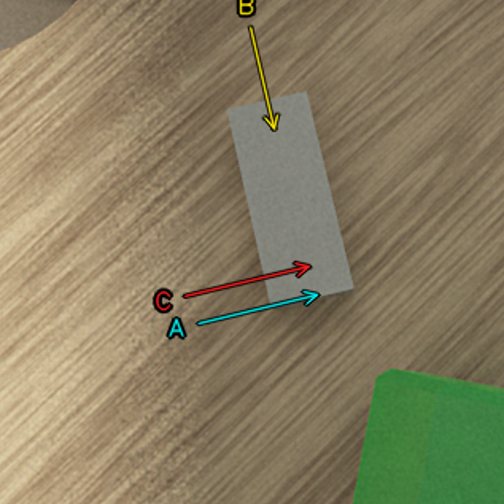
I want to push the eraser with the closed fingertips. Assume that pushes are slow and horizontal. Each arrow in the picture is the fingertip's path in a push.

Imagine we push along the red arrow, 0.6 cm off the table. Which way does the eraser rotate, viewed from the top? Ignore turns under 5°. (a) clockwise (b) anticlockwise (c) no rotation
b
